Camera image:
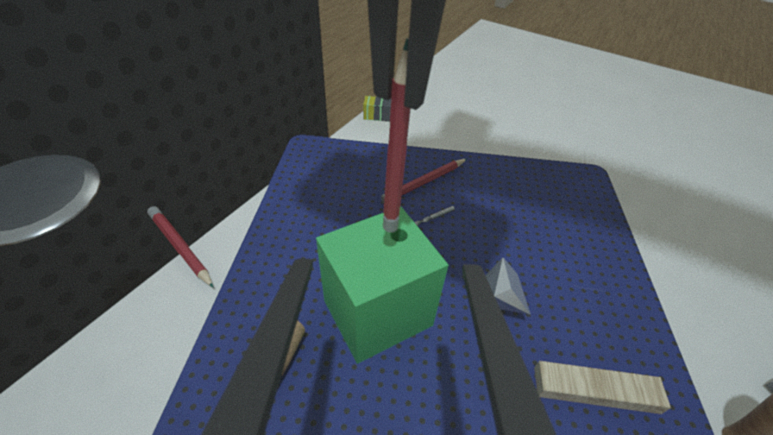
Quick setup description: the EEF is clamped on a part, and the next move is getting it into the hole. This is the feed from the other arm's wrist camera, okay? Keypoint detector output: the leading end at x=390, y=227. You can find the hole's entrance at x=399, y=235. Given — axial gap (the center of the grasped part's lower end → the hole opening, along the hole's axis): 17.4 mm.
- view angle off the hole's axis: 42°
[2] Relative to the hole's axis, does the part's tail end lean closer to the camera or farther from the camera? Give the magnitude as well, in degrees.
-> 1° closer
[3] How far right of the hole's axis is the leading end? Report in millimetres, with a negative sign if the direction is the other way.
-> -5.4
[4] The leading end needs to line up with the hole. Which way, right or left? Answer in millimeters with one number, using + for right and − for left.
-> 5.4
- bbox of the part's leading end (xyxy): [384, 223, 395, 232]
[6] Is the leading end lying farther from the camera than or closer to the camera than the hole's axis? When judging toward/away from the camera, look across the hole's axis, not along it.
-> closer
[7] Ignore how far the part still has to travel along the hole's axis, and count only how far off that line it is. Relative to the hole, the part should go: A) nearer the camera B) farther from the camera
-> B
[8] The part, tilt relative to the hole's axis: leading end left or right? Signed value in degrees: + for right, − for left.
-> -1
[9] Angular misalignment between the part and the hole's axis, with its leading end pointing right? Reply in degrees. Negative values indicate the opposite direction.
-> -1
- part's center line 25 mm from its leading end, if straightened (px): x=392, y=194
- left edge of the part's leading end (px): x=384, y=227
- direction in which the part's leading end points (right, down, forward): [-0.05, 0.67, 0.74]
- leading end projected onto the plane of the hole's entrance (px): x=388, y=247
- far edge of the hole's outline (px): x=399, y=228
